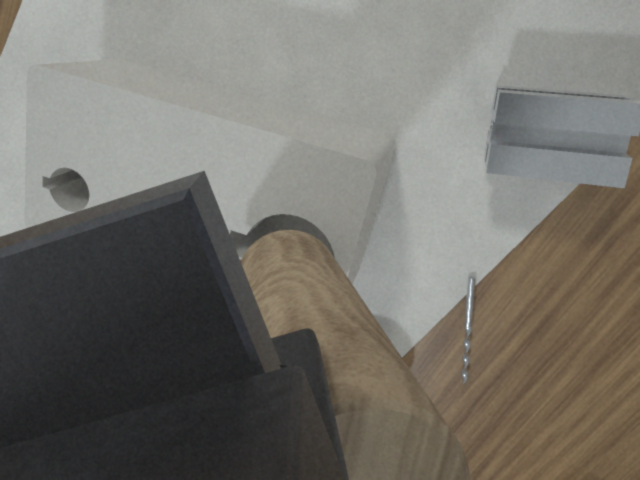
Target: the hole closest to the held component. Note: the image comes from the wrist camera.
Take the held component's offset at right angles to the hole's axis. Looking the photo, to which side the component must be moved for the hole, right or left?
Left
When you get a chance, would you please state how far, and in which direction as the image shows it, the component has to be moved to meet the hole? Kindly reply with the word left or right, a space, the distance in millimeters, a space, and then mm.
left 3 mm
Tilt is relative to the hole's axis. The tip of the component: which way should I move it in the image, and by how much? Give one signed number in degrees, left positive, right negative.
-23°
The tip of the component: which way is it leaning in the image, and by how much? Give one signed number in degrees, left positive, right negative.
23°
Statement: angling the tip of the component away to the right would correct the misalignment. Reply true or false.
true
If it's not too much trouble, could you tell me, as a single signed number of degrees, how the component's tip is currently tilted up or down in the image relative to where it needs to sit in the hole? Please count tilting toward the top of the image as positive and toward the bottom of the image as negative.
-6°
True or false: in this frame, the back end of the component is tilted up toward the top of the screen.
True
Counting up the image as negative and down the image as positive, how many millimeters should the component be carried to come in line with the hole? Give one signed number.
-2 mm
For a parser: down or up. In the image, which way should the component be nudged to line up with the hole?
up
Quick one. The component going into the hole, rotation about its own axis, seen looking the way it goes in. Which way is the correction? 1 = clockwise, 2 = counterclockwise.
1
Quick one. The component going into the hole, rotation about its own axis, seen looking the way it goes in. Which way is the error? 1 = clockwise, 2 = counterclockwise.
2
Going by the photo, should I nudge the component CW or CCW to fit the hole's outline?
Nudge it 2° CW.
